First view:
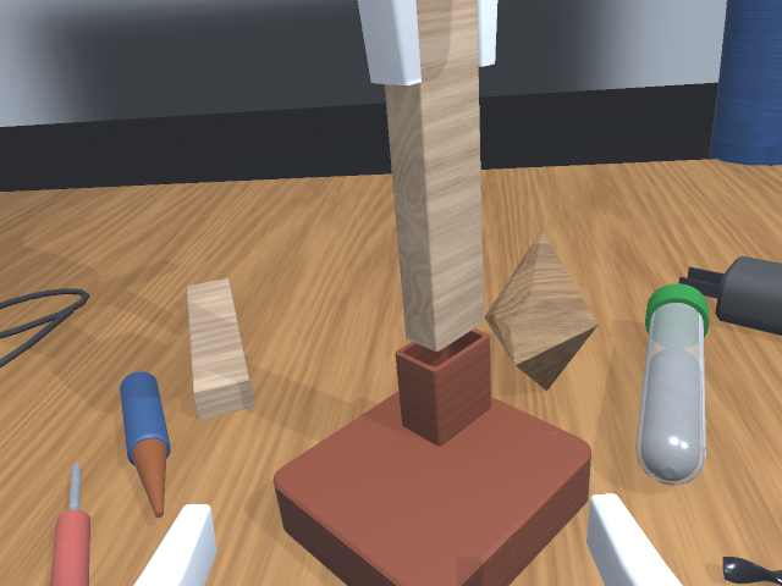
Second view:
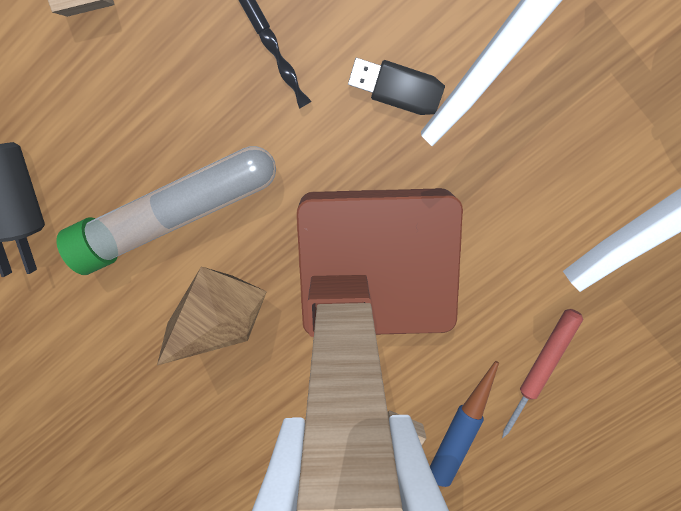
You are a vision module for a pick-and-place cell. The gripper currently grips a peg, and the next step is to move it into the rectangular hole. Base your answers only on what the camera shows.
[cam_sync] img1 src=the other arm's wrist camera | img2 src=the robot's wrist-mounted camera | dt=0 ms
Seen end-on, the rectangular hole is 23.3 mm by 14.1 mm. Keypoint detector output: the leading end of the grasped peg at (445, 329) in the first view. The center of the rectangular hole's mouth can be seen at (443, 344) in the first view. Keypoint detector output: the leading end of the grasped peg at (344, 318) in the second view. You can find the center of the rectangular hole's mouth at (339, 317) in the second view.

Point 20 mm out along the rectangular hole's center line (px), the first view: (440, 287)
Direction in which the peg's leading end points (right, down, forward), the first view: [0.08, 0.89, 0.44]
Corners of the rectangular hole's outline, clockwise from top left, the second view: (311, 303), (366, 301), (366, 331), (313, 333)
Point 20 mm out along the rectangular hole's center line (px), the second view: (339, 339)
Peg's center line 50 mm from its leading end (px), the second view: (346, 386)
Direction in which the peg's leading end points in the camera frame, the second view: [0.00, -0.31, 0.95]
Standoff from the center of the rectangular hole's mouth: 7.3 mm
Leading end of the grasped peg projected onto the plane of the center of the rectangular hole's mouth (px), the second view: (344, 310)
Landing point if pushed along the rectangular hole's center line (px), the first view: (446, 350)
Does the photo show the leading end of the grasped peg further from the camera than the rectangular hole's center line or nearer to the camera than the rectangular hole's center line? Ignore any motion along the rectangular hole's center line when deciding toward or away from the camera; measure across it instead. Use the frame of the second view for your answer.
Nearer
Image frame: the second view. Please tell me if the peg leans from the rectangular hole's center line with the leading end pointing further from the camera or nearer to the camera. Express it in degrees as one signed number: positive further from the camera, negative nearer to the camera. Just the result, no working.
0
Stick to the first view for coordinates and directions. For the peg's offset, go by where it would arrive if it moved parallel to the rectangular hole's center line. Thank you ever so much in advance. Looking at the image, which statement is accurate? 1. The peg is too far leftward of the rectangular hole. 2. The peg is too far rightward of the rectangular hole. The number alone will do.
2
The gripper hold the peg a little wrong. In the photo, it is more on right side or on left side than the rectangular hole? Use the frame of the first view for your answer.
Right side
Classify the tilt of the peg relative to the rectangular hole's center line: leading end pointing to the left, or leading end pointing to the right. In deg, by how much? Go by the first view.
0°
